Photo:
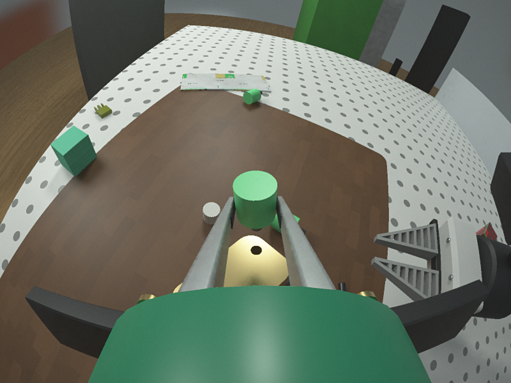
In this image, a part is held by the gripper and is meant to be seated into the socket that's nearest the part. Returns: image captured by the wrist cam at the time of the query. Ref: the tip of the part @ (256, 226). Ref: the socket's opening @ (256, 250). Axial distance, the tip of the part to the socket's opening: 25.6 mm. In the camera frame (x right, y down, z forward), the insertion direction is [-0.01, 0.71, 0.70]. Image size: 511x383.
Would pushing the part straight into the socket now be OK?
Yes. It's lined up and straight, so push it straight in.

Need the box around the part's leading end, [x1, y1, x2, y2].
[250, 221, 262, 231]

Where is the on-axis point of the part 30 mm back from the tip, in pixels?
(255, 188)

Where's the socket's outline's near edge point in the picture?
(256, 255)

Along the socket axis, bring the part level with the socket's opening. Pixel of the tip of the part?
(256, 250)
